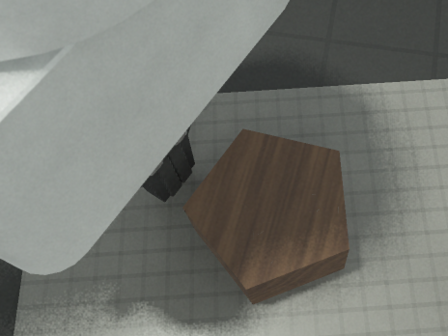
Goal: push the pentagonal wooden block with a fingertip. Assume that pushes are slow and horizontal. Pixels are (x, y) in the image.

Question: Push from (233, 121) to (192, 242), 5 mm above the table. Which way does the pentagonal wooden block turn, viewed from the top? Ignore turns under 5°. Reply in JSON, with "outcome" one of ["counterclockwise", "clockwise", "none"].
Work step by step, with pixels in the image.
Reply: In the image, it goes mostly down.
The center of mass is at (273, 215). Projected to the push's height, it's at (274, 222).
The push's line passes left of the center of mass.
Pushing down, left of the center of mass, turns it counterclockwise.
Answer: {"outcome": "counterclockwise"}
